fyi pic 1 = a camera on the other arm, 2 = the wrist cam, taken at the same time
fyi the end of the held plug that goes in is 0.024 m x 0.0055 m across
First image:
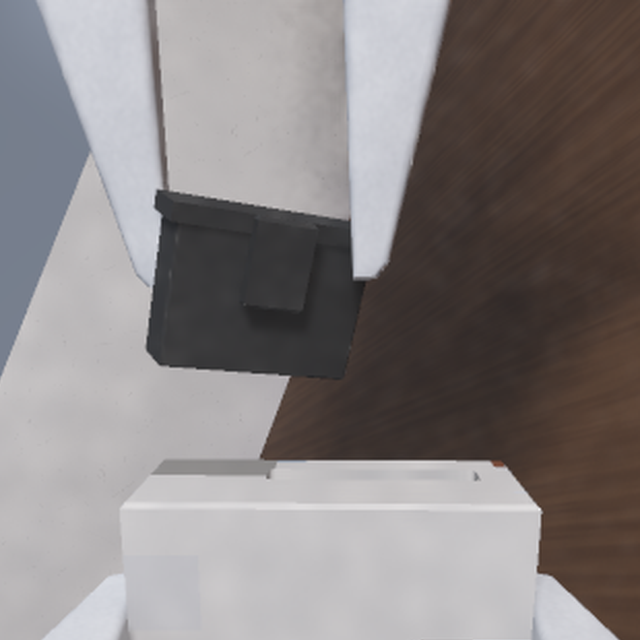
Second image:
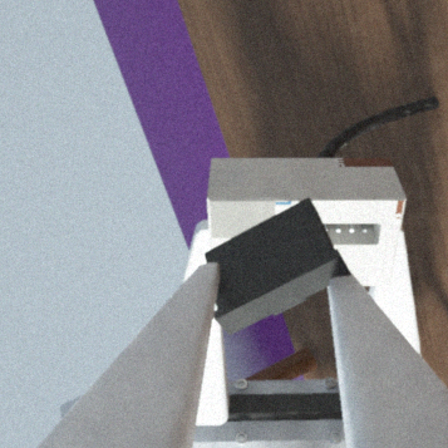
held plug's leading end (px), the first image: (247, 366)
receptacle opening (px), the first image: (372, 474)
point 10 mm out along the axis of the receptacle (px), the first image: (374, 386)
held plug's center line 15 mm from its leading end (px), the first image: (270, 236)
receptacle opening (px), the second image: (326, 234)
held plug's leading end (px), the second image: (260, 232)
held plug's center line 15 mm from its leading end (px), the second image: (279, 287)
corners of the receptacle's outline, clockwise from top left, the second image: (271, 223), (381, 223), (378, 245), (271, 245)
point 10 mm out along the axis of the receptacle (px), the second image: (331, 260)
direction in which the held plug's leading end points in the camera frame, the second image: [-0.23, -0.73, 0.64]
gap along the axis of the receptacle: 1.14 cm
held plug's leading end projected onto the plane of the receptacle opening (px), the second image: (259, 203)
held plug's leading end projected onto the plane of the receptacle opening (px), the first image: (250, 460)

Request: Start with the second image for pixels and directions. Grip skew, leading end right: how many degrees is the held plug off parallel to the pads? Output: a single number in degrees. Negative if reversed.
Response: -15

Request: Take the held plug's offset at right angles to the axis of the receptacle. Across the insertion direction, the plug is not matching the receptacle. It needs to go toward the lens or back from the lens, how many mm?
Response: Back from the lens, 10.0 mm.

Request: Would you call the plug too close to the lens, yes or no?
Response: Yes

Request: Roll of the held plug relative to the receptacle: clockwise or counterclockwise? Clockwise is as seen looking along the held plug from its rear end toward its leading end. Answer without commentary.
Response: counterclockwise

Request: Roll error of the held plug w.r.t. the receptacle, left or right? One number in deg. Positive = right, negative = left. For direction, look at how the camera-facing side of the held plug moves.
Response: -28

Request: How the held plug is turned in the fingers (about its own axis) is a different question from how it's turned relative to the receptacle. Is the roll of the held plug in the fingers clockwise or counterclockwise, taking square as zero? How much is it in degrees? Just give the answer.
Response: counterclockwise, 26°

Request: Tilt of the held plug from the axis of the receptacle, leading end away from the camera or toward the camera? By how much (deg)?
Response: toward, 12°

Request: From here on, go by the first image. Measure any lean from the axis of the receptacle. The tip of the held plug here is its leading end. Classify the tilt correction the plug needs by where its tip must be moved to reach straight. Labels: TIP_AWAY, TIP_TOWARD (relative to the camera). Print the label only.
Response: TIP_TOWARD
